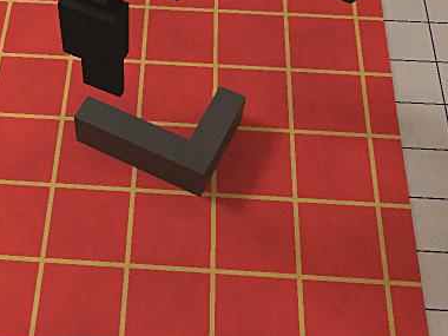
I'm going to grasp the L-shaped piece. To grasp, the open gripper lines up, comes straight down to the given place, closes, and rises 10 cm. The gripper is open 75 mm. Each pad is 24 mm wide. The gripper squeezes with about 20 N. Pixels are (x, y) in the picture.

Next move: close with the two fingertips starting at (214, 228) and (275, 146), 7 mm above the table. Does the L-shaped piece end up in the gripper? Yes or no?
No
